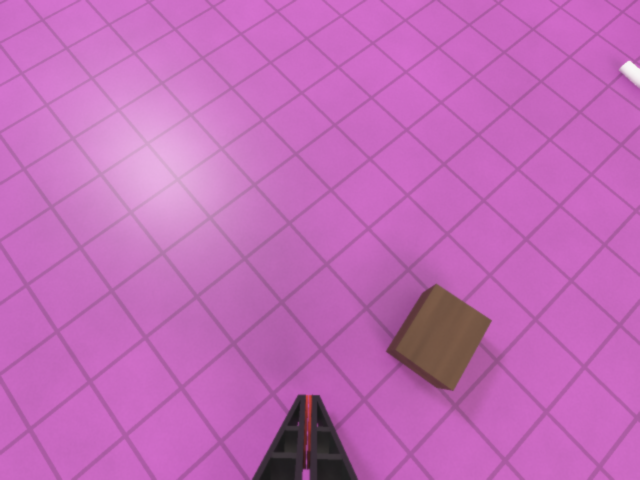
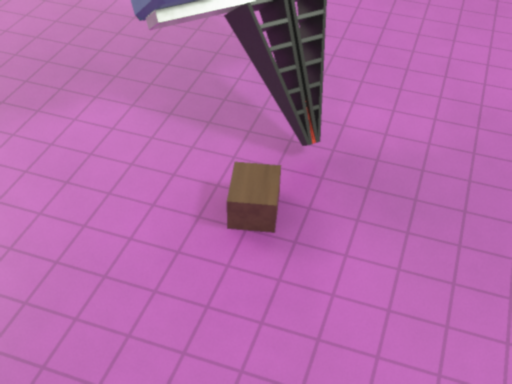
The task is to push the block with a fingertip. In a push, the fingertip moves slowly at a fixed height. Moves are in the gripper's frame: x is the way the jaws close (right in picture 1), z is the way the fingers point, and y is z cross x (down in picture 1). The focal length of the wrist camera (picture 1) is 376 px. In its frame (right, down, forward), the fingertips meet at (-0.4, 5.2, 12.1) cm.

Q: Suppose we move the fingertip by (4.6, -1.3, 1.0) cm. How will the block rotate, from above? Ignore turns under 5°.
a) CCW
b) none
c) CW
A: a

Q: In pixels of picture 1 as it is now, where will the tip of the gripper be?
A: (447, 353)

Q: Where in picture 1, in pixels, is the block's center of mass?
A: (436, 336)
